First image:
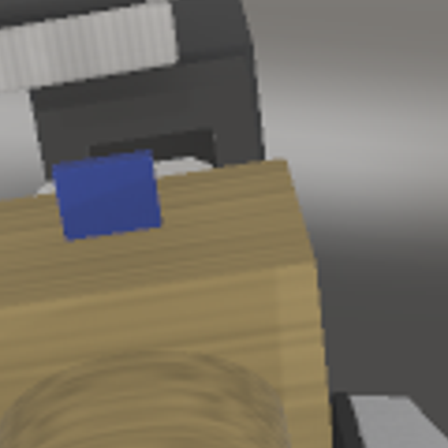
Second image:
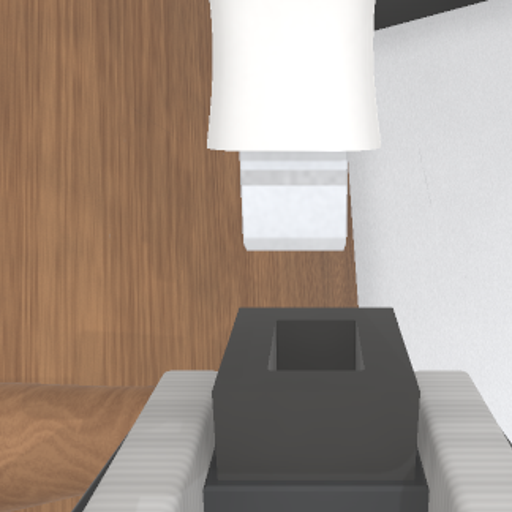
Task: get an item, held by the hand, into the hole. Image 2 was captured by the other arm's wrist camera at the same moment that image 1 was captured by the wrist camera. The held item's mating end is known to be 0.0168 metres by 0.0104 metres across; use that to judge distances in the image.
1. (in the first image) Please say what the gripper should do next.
Shift the item 2.8 mm right and 1.8 mm to the far side. Then push it straight in.
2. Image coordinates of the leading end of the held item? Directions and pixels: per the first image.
(132, 203)
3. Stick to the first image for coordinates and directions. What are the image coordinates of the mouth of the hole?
(153, 176)
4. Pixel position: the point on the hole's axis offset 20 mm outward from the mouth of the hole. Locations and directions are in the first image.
(157, 235)
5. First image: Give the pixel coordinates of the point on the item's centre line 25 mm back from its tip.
(135, 289)
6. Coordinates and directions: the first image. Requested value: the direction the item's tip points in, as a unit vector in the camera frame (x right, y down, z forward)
[-0.02, -0.53, 0.85]
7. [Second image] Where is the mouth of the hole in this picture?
(316, 343)
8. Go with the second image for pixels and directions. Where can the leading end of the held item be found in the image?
(296, 234)
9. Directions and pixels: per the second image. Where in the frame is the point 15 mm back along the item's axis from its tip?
(295, 88)
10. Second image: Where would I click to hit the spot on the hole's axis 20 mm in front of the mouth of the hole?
(316, 176)
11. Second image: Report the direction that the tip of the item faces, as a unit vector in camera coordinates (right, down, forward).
[0.00, 0.91, 0.41]
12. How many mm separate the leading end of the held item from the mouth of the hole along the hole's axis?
14.1 mm
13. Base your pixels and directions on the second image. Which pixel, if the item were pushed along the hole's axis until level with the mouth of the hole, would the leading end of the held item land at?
(298, 350)
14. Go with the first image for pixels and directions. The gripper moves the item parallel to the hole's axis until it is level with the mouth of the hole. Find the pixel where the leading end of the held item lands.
(132, 163)
